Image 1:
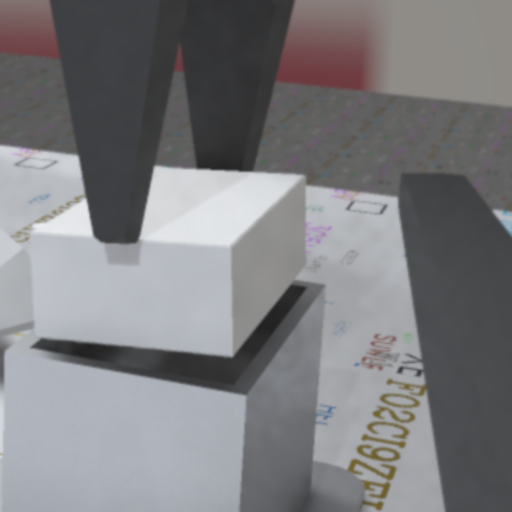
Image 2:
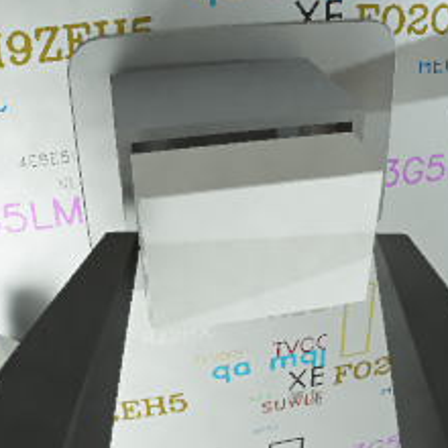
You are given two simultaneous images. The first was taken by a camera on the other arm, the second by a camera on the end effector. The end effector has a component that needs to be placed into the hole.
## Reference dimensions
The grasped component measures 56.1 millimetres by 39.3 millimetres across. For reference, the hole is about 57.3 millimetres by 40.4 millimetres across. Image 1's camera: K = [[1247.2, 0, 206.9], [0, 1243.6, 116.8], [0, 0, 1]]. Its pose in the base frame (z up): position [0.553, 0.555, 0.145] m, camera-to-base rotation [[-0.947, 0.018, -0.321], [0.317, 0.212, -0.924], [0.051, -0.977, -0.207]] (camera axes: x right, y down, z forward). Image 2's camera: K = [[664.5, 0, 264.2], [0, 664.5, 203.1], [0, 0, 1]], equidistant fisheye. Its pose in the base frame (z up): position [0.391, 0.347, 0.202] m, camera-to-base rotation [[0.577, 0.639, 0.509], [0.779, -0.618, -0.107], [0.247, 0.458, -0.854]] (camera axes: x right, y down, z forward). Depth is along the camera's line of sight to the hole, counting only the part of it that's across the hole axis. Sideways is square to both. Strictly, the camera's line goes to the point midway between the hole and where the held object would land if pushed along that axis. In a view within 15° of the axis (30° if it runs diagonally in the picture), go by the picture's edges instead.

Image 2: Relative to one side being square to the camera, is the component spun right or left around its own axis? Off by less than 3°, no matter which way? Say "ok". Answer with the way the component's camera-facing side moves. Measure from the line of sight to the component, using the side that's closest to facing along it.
right
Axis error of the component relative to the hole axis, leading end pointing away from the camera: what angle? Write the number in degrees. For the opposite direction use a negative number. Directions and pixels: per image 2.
-4
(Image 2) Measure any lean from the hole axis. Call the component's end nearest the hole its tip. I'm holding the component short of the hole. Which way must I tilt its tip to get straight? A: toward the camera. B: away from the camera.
B
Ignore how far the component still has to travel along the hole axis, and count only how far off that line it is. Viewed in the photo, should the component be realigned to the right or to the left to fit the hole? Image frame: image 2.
Right
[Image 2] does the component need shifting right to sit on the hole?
yes
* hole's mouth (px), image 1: (179, 314)
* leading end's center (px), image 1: (181, 299)
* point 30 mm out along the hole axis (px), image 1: (186, 174)
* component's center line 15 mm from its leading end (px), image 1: (179, 229)
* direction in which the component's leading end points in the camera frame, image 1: [0.02, 0.98, 0.19]
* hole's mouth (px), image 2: (246, 202)
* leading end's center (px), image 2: (244, 208)
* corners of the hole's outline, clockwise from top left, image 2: (131, 142), (352, 121), (344, 252), (145, 280)
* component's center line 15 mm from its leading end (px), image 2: (258, 241)
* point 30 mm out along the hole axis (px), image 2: (276, 263)
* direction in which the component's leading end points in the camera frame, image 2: [-0.25, -0.52, 0.81]
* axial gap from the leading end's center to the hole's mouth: 2.9 mm
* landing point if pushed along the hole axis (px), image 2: (242, 203)
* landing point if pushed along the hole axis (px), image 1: (180, 312)
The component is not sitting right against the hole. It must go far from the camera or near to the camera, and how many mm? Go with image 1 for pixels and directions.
Near to the camera, by 1.2 mm.
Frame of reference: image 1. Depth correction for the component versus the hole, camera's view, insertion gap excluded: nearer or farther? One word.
nearer
